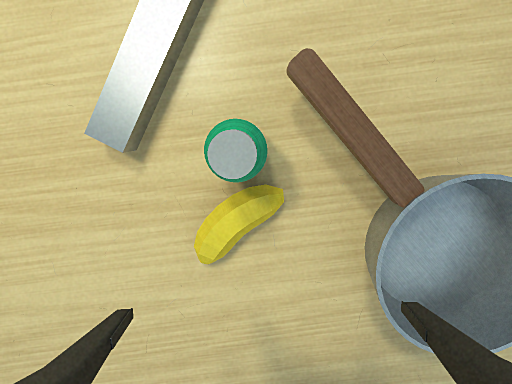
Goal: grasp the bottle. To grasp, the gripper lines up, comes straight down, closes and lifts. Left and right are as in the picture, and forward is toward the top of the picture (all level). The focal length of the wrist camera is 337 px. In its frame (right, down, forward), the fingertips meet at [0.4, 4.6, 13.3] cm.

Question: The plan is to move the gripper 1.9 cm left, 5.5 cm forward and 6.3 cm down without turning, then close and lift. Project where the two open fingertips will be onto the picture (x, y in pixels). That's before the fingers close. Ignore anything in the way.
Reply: [133, 160] and [325, 154]

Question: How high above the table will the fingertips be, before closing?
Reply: 11.0 cm

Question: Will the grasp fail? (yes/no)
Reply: yes

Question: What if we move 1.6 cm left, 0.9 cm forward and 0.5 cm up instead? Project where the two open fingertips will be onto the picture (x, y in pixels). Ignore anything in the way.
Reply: [83, 296] and [364, 289]

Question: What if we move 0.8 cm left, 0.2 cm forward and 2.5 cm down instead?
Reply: [136, 279] and [362, 273]

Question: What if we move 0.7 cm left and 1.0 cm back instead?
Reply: [118, 335] and [382, 329]

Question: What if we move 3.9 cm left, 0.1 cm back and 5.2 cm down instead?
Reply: [96, 263] and [288, 257]

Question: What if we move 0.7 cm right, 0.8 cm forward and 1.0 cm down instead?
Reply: [157, 282] and [410, 276]

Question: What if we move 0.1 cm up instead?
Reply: [132, 313] and [401, 307]

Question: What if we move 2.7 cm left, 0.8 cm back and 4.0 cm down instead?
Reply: [109, 284] and [314, 279]
